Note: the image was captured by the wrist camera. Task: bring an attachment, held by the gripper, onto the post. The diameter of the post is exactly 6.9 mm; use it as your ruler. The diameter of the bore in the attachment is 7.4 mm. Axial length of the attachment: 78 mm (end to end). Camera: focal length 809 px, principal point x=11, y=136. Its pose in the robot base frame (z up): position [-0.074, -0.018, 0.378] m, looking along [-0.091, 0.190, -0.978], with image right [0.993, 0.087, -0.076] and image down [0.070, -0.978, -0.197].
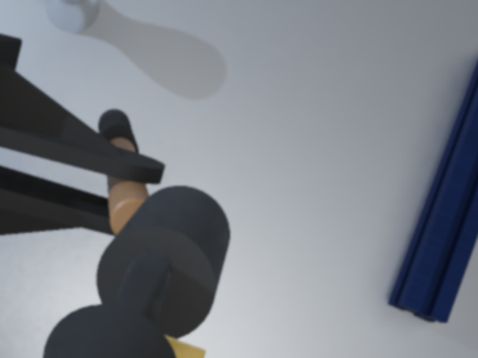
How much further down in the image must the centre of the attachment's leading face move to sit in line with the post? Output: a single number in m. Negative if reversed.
-0.0001
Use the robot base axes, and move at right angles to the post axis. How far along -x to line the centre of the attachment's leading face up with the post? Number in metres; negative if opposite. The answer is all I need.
0.0065
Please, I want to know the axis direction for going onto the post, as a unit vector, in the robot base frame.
[0.00, 0.33, -0.94]
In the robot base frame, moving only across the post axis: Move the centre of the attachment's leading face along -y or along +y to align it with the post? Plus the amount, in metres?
-y, 0.0002 m
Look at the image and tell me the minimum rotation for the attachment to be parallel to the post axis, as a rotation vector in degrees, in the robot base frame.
[-1, 12, 4]
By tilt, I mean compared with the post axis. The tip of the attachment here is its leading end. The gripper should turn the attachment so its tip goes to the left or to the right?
So the tip goes to the left.
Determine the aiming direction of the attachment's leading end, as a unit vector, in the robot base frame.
[0.22, 0.33, -0.92]
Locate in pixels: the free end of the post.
x=133, y=221
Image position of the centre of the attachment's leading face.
x=181, y=231
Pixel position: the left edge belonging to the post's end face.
x=113, y=221
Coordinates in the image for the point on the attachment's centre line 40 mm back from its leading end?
x=129, y=332
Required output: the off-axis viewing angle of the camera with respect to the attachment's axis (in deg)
16°
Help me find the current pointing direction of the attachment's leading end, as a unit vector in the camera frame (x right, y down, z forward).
[0.32, -0.13, 0.94]
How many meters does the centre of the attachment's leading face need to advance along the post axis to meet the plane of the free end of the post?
Can't tell exactly when looking along the axis: about 0.0000 to 0.0130 m. A side view would settle it.
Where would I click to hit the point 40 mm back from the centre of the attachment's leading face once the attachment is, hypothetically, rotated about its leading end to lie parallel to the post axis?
x=227, y=340
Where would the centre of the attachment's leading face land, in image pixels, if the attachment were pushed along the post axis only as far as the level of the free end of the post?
x=178, y=223
